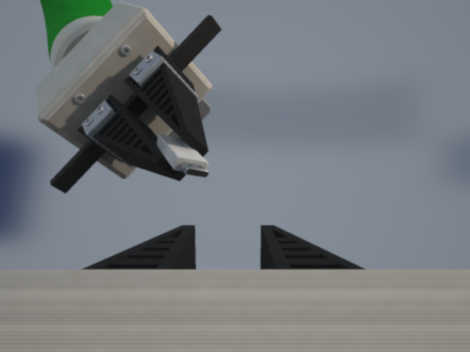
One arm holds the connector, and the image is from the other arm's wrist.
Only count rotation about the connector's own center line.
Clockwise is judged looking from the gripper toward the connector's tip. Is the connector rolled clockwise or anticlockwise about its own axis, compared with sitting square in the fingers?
clockwise
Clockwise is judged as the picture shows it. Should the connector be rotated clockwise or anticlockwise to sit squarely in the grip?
clockwise
